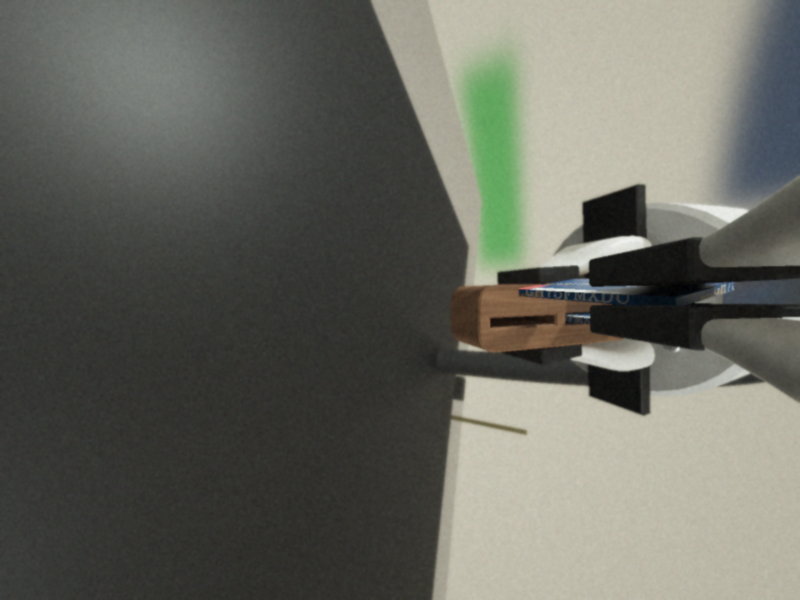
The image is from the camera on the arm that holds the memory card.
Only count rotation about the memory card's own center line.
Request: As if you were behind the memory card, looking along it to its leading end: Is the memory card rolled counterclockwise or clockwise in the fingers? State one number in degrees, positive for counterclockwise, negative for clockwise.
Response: 7
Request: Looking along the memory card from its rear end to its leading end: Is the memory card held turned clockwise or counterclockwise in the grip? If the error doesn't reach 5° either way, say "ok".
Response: Counterclockwise
